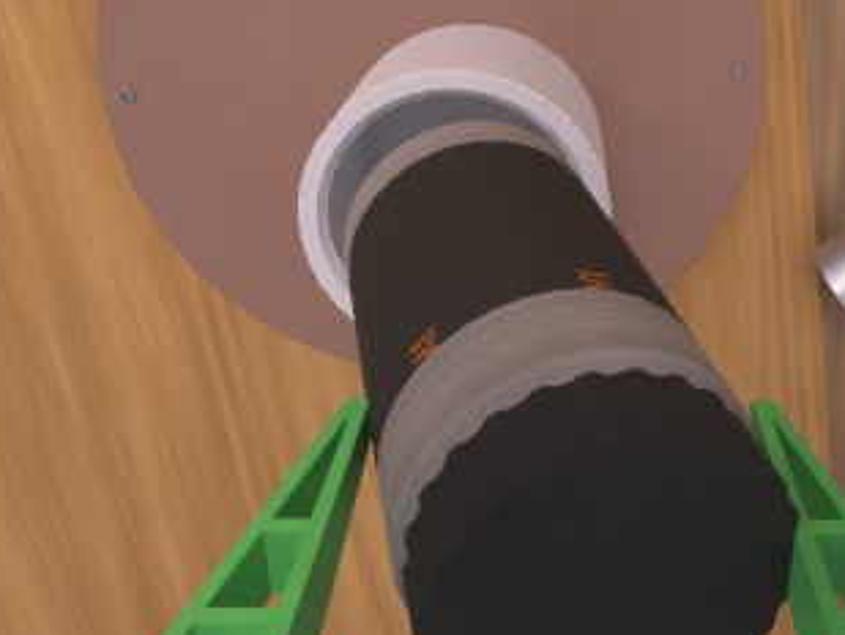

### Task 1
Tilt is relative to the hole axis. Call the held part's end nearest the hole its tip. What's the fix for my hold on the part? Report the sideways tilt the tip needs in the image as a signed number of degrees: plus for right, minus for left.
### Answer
17°

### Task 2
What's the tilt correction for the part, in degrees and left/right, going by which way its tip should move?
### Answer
17° right

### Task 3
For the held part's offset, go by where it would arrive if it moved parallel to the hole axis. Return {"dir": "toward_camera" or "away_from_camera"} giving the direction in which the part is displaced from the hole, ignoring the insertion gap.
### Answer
{"dir": "toward_camera"}

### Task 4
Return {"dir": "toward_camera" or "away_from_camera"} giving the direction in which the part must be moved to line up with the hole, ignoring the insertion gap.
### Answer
{"dir": "away_from_camera"}

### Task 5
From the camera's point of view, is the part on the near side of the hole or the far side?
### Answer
The near side.

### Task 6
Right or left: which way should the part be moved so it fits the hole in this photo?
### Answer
left

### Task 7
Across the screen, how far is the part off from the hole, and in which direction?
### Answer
3.2 mm to the right

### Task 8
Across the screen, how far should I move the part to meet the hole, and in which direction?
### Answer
3.2 mm to the left
